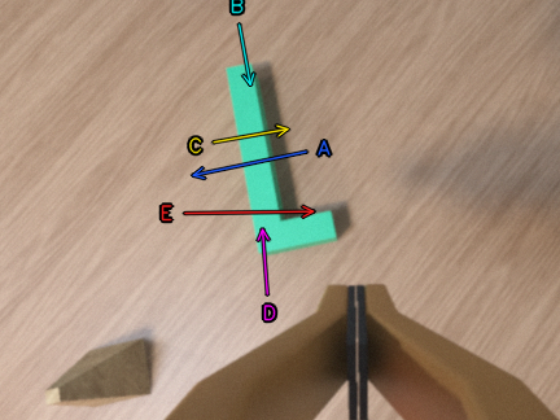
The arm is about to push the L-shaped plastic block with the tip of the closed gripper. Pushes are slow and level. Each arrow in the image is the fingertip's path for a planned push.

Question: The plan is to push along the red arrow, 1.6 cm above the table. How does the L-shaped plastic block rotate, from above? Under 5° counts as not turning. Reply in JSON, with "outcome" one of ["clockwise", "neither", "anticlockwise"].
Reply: {"outcome": "anticlockwise"}
